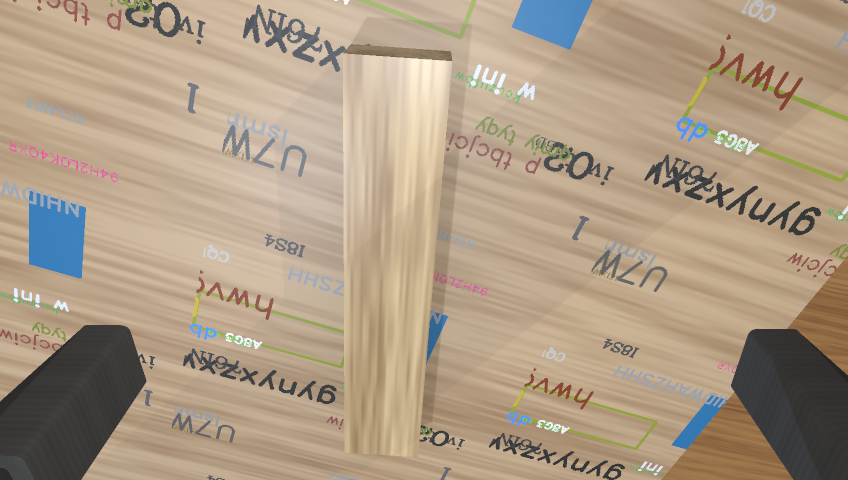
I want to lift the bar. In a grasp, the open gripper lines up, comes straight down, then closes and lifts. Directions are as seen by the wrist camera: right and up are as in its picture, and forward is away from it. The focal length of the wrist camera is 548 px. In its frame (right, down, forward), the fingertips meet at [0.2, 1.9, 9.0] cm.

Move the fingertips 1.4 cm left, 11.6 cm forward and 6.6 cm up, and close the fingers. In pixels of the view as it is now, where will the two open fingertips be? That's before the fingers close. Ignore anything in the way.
[262, 115] and [522, 114]

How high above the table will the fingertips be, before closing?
2.5 cm

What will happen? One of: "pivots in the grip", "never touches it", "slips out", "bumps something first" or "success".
never touches it
